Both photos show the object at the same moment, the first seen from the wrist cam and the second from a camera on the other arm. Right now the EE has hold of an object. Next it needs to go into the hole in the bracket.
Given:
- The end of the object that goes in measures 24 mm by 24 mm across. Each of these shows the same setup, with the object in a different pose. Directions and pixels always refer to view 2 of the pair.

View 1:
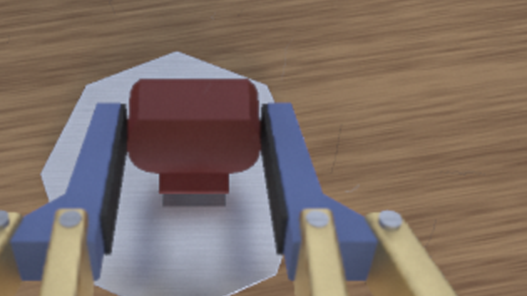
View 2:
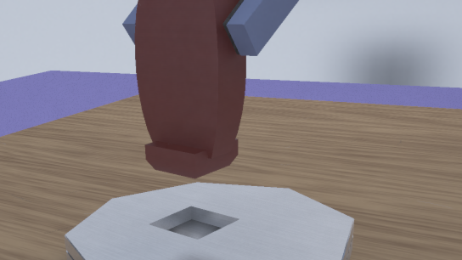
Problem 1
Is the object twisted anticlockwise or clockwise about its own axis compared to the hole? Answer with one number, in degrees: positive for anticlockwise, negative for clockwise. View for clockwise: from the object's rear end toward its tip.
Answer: 0.0
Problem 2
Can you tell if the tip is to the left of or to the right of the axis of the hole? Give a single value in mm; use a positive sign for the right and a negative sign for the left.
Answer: 0.0
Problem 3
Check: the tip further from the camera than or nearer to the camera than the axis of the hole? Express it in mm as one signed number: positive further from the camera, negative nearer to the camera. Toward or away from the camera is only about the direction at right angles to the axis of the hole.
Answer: 0.0
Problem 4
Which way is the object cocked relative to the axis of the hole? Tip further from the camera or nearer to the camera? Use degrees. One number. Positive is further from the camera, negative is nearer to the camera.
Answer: 0.0
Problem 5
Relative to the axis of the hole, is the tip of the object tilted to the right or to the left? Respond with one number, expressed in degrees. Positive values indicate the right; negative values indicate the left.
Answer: 0.0
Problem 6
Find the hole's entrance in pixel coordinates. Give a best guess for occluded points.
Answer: (194, 221)
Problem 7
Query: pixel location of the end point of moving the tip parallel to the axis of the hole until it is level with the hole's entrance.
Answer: (194, 221)

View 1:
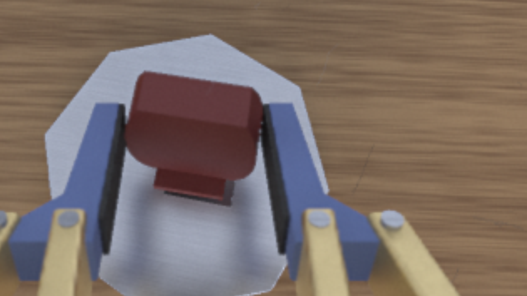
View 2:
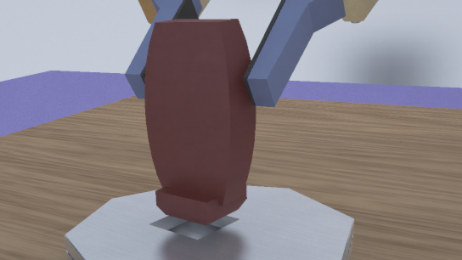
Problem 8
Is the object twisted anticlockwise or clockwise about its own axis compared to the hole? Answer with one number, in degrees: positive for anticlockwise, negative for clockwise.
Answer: 1.9
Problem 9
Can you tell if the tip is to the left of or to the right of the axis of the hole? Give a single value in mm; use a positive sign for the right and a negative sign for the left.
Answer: 3.1
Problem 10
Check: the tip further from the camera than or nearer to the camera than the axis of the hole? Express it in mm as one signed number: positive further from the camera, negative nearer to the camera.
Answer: -2.1
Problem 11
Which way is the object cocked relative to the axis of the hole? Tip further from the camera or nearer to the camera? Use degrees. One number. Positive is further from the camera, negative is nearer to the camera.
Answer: 0.1
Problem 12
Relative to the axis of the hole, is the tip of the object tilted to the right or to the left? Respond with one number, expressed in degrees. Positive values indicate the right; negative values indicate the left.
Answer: 0.3
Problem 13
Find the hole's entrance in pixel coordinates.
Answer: (194, 221)
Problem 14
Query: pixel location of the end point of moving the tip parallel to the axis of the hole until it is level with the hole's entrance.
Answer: (202, 223)

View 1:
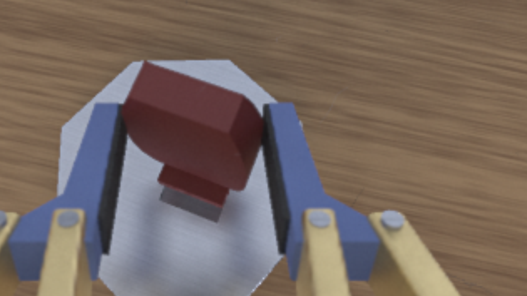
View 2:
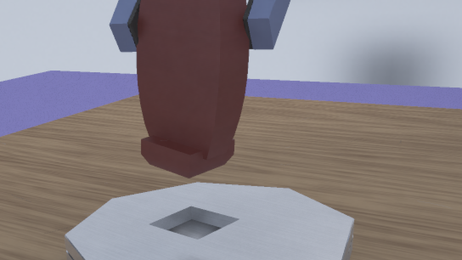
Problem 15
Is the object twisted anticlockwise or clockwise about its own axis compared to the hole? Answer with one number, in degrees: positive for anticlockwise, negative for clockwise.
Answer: -0.9
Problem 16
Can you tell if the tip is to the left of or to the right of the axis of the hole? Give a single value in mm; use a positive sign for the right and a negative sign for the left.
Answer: -1.9
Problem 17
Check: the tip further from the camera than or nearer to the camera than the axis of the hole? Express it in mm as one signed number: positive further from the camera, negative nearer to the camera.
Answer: -0.3
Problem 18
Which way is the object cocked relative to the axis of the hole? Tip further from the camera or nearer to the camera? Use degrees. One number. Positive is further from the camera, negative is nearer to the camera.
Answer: 4.1
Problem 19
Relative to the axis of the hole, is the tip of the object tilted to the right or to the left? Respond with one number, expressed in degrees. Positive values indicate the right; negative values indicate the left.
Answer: -3.7
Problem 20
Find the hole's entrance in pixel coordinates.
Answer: (194, 221)
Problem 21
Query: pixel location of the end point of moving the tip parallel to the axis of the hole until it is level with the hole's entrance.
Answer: (189, 222)

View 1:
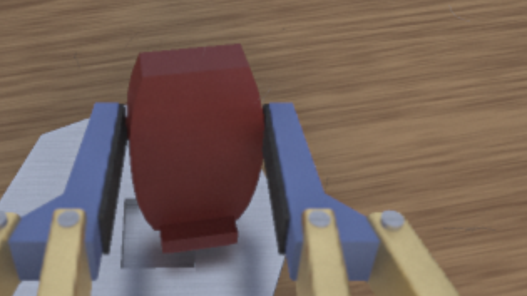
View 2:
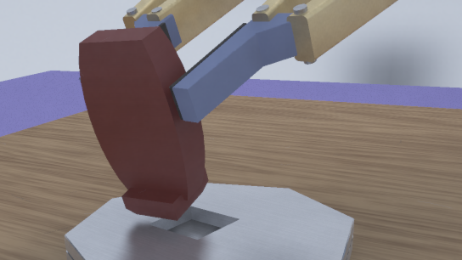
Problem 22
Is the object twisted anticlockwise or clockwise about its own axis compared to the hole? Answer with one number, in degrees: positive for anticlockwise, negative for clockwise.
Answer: 8.2
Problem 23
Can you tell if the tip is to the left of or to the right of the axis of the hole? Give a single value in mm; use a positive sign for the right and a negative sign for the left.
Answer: -9.1
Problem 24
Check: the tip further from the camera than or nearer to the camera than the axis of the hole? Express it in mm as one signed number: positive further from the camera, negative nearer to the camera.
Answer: 8.2
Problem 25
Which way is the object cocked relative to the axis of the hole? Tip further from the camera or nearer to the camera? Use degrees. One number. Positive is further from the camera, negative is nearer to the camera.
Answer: 12.8
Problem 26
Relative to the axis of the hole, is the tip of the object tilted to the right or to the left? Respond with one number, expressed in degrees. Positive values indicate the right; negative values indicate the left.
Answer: 11.8
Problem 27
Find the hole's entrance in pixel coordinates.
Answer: (194, 221)
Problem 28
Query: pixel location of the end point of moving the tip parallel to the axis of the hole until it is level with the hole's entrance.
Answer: (170, 215)

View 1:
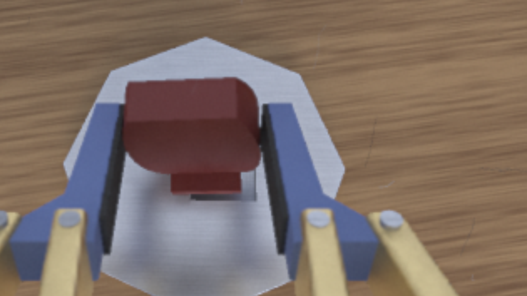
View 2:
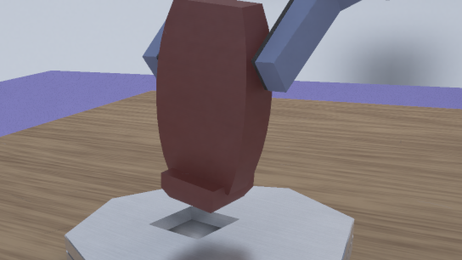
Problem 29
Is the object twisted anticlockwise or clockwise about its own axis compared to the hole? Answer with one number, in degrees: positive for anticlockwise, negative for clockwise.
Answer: 1.1
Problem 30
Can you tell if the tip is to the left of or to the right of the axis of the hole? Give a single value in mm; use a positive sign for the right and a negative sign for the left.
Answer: 4.9
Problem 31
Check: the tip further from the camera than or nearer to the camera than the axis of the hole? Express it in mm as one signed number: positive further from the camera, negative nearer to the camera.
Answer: -3.7
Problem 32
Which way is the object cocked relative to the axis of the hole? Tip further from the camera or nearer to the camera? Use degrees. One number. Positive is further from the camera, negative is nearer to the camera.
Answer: 5.9
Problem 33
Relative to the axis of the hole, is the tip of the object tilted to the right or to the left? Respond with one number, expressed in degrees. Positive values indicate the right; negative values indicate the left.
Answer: -4.0
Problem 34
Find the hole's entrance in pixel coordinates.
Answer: (194, 221)
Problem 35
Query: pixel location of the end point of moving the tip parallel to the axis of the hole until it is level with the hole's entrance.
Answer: (207, 225)

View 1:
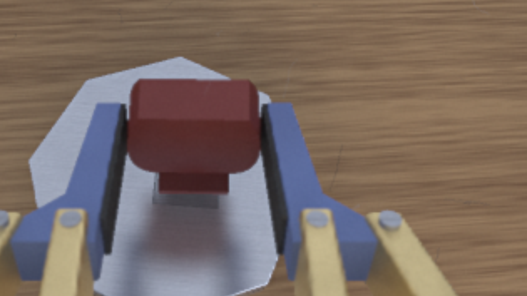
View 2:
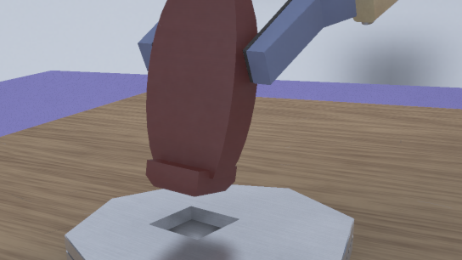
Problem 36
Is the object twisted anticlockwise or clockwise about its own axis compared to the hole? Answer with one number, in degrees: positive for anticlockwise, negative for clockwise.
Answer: 3.6
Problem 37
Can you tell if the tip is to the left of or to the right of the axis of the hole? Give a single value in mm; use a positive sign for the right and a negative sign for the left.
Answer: -1.3
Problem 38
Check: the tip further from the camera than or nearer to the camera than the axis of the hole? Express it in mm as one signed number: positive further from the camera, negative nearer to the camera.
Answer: 1.5
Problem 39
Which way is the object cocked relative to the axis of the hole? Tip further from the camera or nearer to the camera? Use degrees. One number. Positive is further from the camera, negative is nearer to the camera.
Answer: -6.7
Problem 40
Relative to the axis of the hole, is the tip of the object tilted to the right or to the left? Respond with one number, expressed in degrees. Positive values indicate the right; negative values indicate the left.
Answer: -7.8
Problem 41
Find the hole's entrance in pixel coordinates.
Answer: (194, 221)
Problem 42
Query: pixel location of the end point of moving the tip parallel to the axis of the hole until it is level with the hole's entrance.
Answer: (190, 220)
